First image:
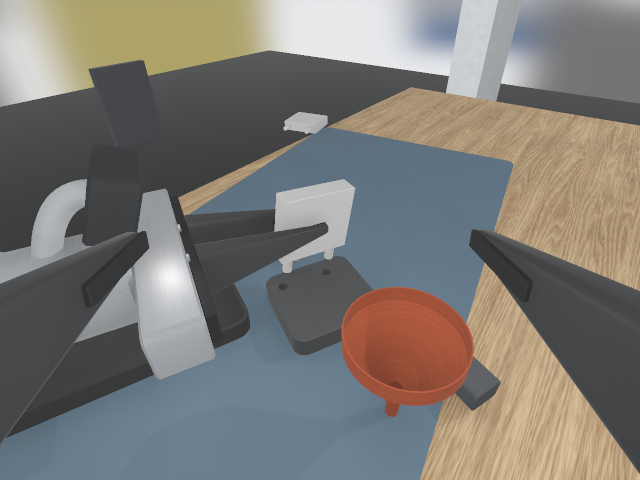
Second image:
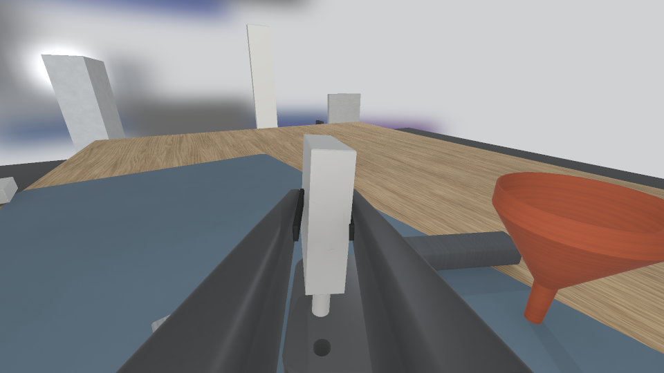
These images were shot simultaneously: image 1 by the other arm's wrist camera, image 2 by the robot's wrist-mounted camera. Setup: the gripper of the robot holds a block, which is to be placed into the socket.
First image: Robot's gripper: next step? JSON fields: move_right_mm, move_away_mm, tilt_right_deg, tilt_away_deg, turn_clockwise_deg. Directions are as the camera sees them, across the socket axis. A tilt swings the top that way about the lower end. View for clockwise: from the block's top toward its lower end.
{"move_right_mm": -3.2, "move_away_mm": -4.2, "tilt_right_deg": -7, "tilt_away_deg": 1, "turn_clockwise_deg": 6}
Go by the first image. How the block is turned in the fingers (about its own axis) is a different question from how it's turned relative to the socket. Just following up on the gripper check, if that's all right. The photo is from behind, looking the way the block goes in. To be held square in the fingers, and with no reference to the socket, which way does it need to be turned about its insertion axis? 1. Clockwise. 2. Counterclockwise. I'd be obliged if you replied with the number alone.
1
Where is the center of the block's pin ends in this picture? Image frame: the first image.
[308, 263]
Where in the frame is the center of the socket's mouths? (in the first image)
[304, 279]
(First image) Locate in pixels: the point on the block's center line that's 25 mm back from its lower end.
[311, 238]
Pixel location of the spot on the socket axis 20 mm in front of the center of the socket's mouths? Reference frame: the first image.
[304, 260]
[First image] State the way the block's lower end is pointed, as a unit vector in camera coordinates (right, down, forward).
[-0.12, 0.81, 0.57]
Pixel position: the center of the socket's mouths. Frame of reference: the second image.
[322, 309]
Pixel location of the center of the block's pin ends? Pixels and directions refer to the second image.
[316, 282]
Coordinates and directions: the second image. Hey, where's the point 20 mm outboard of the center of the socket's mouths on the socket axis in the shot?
[321, 276]
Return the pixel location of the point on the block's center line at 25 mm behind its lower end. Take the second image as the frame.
[318, 234]
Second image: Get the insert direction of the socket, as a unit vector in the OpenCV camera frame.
[-0.01, 0.93, 0.37]
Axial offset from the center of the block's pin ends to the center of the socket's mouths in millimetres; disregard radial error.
13 mm
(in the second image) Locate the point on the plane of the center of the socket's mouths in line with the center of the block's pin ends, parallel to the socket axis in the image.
[316, 302]
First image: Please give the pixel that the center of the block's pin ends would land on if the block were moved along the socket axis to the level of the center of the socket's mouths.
[308, 275]
